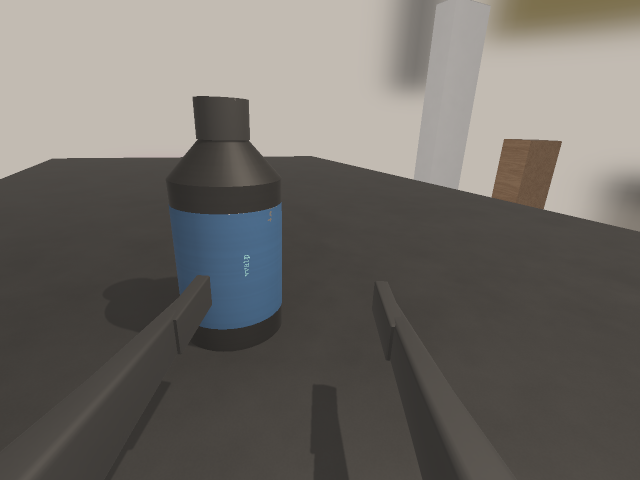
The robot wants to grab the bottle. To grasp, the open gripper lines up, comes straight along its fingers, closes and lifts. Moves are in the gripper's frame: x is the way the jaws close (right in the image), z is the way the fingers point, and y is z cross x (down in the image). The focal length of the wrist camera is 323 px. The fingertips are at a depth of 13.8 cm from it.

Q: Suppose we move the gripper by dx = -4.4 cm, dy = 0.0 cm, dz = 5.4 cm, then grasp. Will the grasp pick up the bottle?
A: Yes

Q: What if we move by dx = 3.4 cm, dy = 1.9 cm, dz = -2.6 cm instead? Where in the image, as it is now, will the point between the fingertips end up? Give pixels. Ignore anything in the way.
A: [378, 375]

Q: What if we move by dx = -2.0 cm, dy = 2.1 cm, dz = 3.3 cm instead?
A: [259, 295]

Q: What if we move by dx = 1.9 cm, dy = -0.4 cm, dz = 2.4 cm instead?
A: [334, 264]

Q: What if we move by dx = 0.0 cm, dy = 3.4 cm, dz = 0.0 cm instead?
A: [291, 357]

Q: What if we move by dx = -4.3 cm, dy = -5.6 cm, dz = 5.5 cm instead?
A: [220, 146]

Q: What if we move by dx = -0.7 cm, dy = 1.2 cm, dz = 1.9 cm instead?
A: [281, 294]

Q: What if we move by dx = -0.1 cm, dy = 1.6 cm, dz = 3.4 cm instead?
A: [296, 288]

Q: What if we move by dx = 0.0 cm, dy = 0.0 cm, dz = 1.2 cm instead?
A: [294, 280]
